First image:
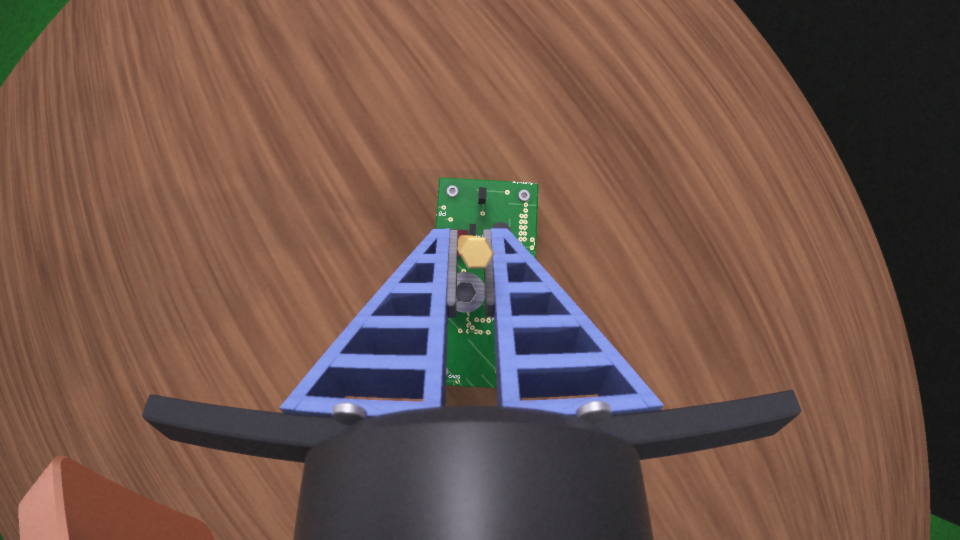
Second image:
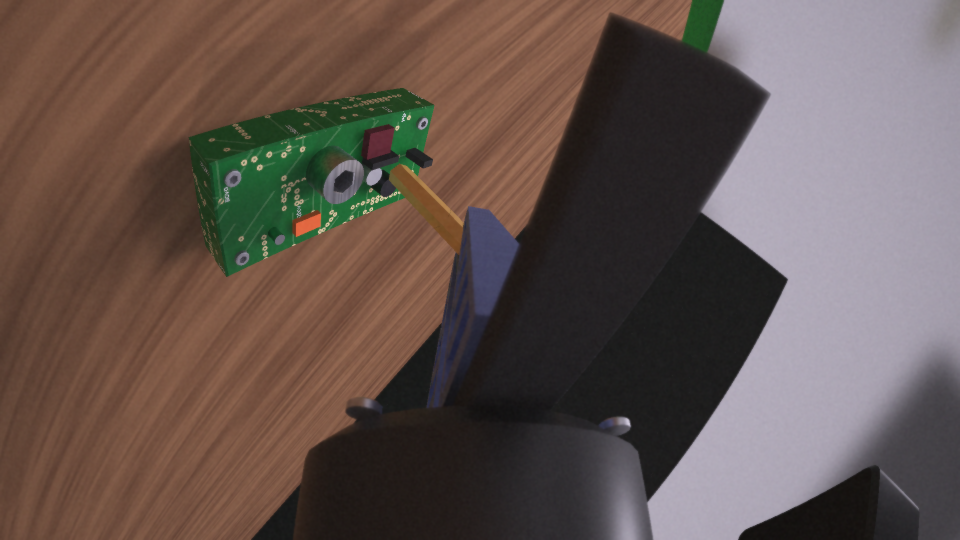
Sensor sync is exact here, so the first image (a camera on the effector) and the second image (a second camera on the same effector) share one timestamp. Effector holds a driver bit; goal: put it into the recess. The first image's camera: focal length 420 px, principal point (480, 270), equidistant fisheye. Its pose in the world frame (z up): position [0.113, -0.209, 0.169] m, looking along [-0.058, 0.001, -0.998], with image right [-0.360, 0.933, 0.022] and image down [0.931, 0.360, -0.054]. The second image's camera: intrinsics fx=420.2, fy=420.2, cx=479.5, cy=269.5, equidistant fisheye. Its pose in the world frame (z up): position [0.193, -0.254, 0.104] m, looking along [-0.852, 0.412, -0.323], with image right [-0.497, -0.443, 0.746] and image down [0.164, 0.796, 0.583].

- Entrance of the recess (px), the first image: (465, 292)
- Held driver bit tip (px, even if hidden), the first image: (465, 244)
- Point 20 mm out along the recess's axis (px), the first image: (464, 292)
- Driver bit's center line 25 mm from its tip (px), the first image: (468, 246)
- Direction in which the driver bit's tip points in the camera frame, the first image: [-0.07, -0.09, 0.99]
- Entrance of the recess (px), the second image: (344, 182)
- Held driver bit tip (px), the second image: (397, 172)
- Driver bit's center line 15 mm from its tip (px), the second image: (426, 202)
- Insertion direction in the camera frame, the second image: [-0.75, -0.58, 0.32]
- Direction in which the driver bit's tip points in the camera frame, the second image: [-0.64, -0.67, 0.38]
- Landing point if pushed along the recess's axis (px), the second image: (387, 165)
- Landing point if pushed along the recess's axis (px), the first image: (465, 245)

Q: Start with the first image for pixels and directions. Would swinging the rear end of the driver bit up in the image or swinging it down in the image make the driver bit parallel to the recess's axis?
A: Up

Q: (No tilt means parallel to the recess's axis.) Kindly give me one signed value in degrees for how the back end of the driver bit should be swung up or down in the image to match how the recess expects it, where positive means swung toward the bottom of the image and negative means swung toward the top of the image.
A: -8°

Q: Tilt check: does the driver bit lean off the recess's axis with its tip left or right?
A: Left

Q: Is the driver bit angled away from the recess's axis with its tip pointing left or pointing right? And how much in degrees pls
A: Left, 3°

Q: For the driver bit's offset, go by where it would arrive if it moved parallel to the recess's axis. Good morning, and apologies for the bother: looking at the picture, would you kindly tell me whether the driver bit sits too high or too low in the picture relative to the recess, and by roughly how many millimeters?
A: Too high, by 15.9 mm

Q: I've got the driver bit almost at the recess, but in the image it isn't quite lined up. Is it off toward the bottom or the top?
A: top
